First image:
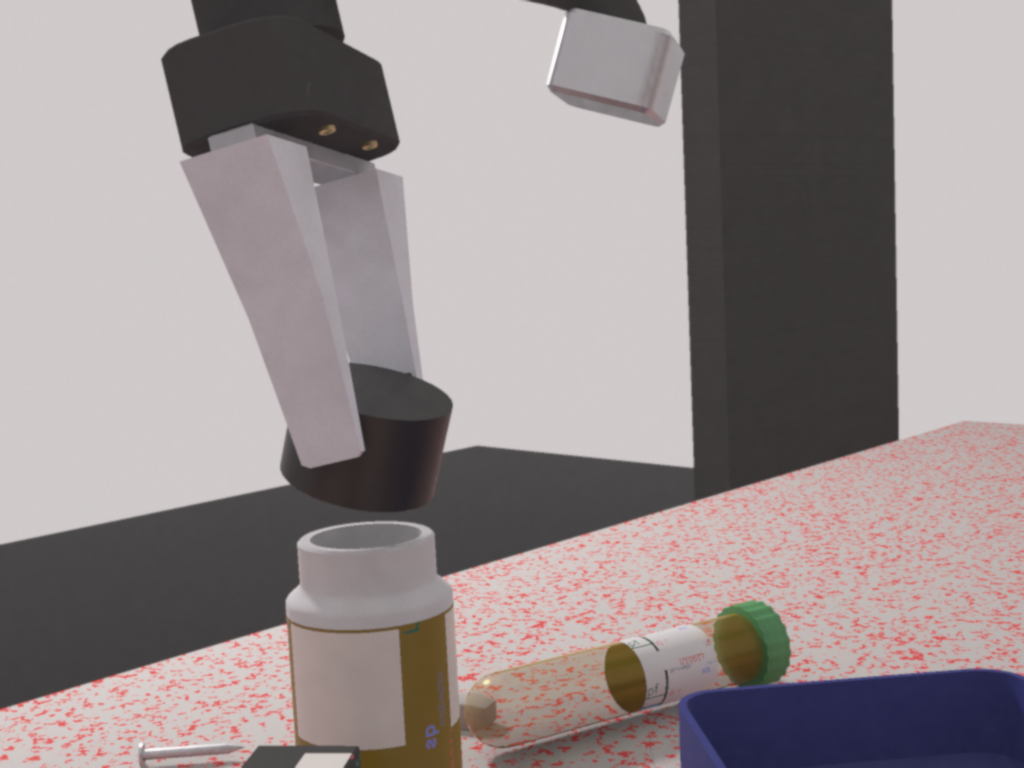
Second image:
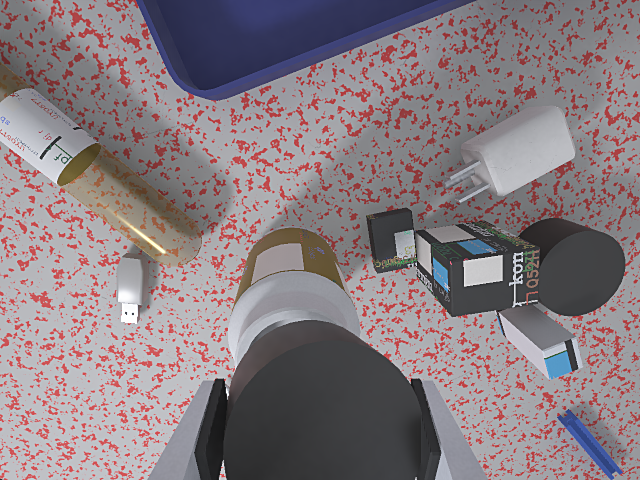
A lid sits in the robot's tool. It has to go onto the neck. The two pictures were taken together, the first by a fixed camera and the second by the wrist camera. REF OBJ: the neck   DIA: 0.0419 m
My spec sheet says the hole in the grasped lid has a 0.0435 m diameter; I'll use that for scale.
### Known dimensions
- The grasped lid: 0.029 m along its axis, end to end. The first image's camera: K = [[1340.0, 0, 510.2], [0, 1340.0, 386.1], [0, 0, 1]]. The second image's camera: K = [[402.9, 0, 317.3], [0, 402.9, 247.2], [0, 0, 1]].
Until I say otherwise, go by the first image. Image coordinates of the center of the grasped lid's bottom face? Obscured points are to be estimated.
(357, 479)
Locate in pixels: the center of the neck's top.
(366, 535)
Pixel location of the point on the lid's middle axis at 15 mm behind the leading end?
(366, 433)
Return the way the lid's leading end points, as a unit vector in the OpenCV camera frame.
[-0.22, 0.93, 0.29]
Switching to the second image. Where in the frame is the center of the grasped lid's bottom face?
(308, 398)
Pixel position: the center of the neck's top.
(296, 363)
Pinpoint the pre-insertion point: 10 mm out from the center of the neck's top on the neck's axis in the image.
(296, 381)
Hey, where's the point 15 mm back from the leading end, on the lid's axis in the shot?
(317, 418)
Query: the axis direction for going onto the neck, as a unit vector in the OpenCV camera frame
[-0.08, -0.29, 0.95]
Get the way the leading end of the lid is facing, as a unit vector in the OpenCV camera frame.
[-0.18, 0.01, 0.98]
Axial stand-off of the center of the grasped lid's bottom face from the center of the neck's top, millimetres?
18 mm
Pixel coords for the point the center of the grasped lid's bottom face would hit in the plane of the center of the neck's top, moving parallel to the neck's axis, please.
(305, 363)
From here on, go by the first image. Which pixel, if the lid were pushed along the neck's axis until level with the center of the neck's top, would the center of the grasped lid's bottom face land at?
(361, 538)
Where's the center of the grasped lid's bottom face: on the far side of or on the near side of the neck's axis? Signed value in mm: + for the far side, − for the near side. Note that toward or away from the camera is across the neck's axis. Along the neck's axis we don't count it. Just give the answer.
-3
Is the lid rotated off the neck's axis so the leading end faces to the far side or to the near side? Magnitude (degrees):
13° to the far side
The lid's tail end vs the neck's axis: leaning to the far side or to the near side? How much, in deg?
13° to the near side
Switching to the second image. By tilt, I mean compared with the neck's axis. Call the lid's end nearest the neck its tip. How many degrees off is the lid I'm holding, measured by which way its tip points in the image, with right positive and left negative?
-7°
